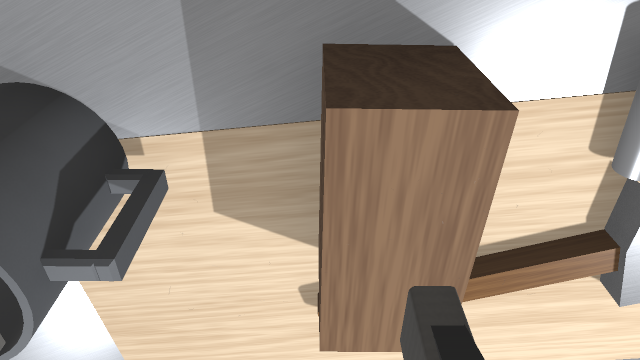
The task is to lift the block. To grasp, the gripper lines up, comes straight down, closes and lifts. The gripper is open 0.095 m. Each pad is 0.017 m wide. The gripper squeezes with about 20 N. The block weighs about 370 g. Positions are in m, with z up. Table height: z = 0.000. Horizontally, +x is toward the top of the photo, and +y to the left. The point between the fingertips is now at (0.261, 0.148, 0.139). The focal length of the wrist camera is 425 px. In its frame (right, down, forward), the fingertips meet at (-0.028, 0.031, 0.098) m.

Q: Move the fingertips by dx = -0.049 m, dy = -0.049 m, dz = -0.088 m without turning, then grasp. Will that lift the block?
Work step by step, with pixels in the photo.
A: Open fingertips: (260, 230) and (463, 230)
Their height above the table: 0.051 m
Way in: clear.
The fingers overlap it by 0.024 m from their tips.
Width at the pads: 0.063 m
Once gripped, the pads press on it head-on.
Weight: about 370 g
Center of mass: (386, 201), 0.007 m horizontally from the middle of where it's gripped
The pads can hold that.
Answer: Yes.
